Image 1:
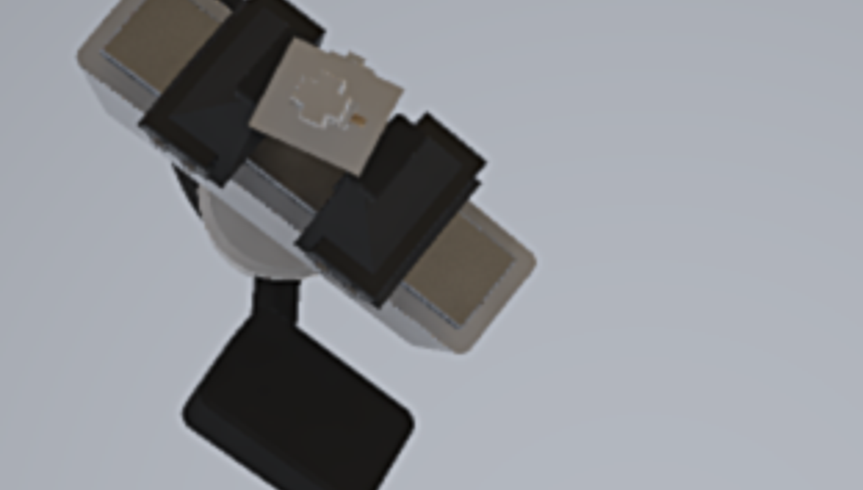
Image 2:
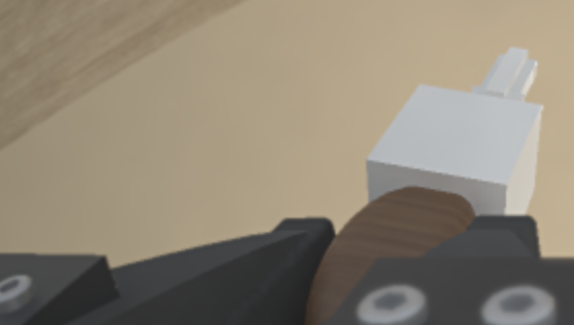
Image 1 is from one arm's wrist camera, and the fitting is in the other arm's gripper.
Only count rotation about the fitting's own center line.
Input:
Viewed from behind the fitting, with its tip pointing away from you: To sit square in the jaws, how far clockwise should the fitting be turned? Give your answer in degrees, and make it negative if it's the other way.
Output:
-13
